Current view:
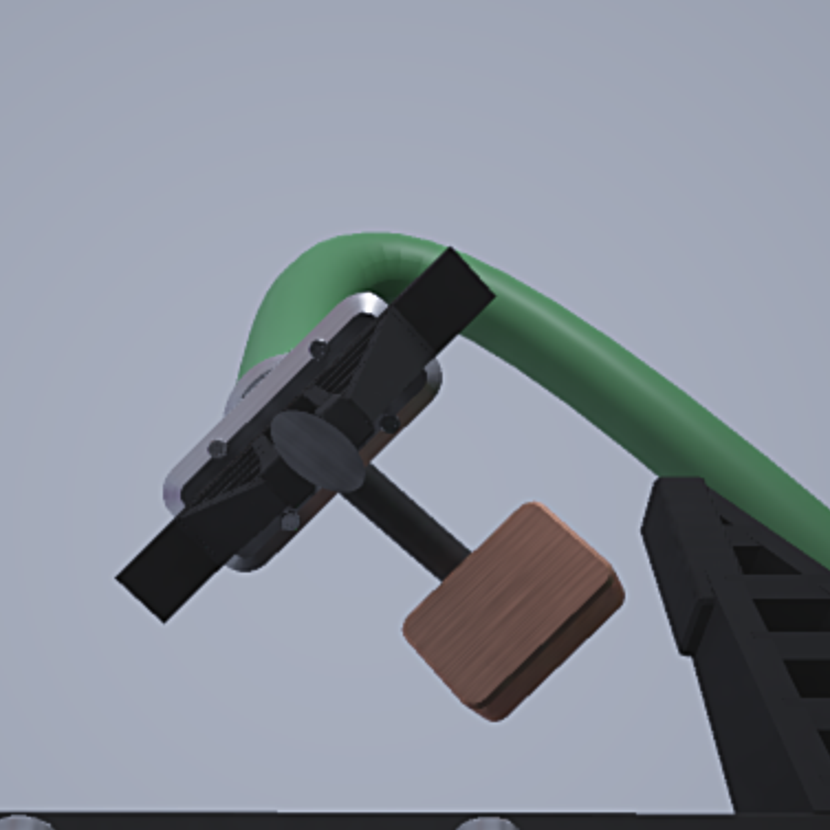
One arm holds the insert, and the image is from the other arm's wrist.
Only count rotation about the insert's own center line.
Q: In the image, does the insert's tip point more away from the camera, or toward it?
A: toward

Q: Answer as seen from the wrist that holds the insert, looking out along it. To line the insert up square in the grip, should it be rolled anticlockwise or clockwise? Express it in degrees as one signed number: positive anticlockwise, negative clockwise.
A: 8

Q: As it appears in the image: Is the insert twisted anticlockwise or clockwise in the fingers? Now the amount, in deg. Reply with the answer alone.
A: anticlockwise, 8°

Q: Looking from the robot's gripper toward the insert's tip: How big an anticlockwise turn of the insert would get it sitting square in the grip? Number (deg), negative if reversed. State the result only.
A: 8
